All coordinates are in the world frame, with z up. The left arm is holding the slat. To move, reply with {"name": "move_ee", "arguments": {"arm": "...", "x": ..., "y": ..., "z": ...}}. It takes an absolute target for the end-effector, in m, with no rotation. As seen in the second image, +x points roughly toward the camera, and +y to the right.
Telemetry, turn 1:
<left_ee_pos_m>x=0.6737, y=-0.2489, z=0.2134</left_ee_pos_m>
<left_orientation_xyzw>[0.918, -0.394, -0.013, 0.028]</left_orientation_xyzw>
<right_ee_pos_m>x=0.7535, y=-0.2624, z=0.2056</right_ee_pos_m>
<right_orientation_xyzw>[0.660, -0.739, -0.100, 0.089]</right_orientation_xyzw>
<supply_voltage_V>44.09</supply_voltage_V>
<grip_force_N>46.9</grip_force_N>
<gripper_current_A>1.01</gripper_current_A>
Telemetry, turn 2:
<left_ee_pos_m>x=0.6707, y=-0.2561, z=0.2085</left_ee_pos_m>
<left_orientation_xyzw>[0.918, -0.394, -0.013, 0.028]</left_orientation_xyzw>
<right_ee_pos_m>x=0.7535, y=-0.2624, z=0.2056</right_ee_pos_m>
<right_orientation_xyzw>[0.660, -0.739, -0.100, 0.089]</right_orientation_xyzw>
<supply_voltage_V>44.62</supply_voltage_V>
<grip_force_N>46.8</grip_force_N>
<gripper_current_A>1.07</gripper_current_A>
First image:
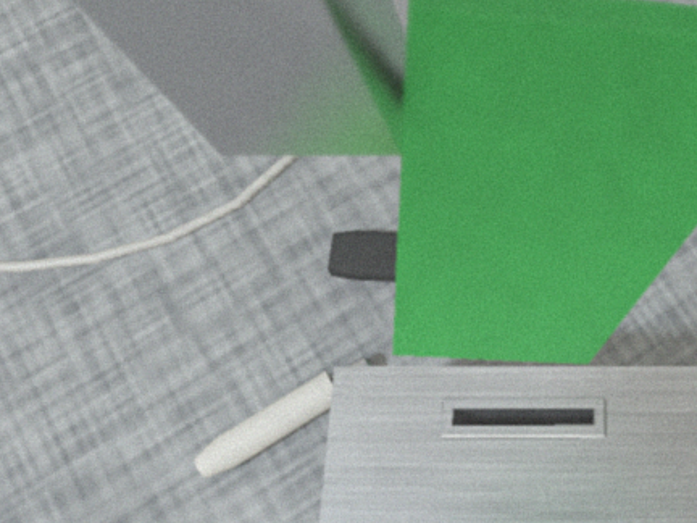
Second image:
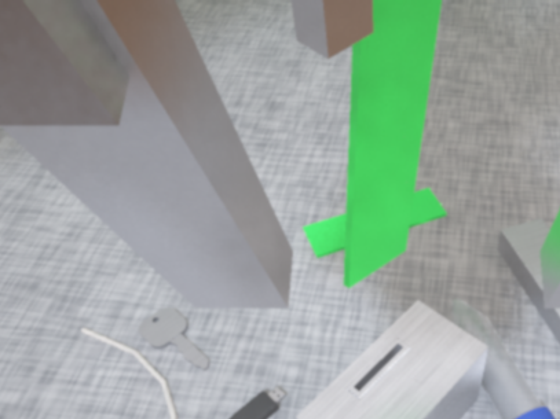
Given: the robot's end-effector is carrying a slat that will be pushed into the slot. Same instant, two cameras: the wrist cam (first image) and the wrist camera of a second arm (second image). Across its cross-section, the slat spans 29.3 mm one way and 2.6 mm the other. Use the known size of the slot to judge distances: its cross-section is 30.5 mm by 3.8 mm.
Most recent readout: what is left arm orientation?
[0.918, -0.394, -0.013, 0.028]
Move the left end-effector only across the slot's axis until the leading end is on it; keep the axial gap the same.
{"name": "move_ee", "arguments": {"arm": "left", "x": 0.6683, "y": -0.2589, "z": 0.2085}}
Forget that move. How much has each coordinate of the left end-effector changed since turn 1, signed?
x=-0.0030, y=-0.0072, z=-0.0049
